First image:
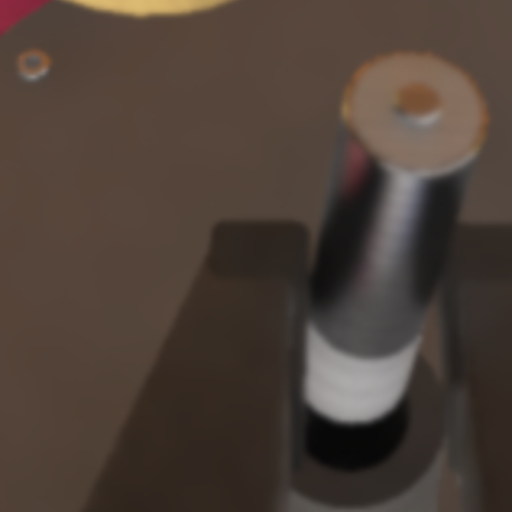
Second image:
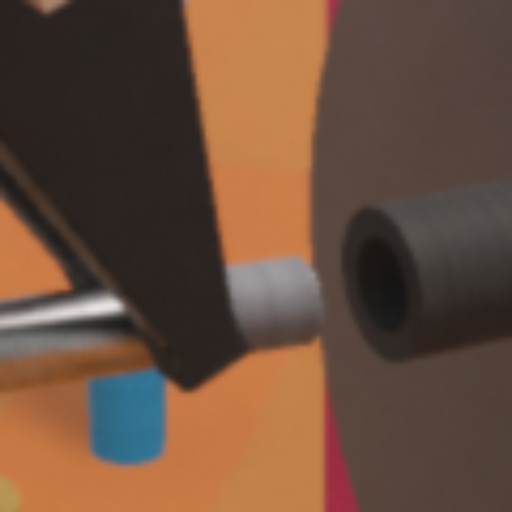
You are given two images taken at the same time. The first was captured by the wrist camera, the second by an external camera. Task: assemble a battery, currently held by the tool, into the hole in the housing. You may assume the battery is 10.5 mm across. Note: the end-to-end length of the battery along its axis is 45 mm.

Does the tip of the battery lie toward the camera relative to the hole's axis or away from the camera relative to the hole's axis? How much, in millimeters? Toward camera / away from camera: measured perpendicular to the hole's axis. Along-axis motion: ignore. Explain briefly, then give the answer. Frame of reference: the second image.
The second image: leading end at (305, 299), hole at (381, 284)
The first image: leading end at (350, 368), hole at (349, 413)
Let g be the gap along the axis, d the offset away from the second image's camera, and s the offset downward in the second image
s ≈ -0.1 mm
In the second image it looks 9.0 mm out along the axis: 0.88 g + 0.48 d = 9.0
In the first image it looks 0.0 mm across the axis (right is positive): 0.9 d - 0.44 s = 0.0
Solving: g = 10.3 mm, d = 0.0 mm
Final answer: 0.0 mm
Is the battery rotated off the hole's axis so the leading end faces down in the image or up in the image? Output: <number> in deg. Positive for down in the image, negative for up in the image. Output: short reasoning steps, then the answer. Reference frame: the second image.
Leading end at (305, 299)
30 mm back along its center line: (63, 336)
If it were straight, that would be at (74, 347)
The difference has a component of 13.2 px up in the image
At about 8.86 px/mm, that's 13.2 / 8.86 = 1.5 mm
Its back end leans asin(1.5 / 30) = 3° that way, so its leading end points down in the image
Final answer: 3
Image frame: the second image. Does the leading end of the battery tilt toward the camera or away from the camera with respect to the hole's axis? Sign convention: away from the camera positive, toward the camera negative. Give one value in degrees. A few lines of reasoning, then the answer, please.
Leading end at (305, 299)
30 mm back along its center line: (63, 336)
If it were straight, that would be at (74, 347)
The difference has a component of 9.5 px away from the camera
At about 3.48 px/mm, that's 9.5 / 3.48 = 2.7 mm
Its back end leans asin(2.7 / 30) = 5° that way, so its leading end points toward the camera
Final answer: -5
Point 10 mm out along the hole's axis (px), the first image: (350, 368)
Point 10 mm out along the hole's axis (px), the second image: (307, 300)
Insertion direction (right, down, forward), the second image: [0.90, -0.14, 0.41]
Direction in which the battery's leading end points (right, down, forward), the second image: [0.94, -0.11, 0.32]
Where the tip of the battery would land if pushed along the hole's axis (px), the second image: (381, 283)
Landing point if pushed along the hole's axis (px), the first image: (349, 414)
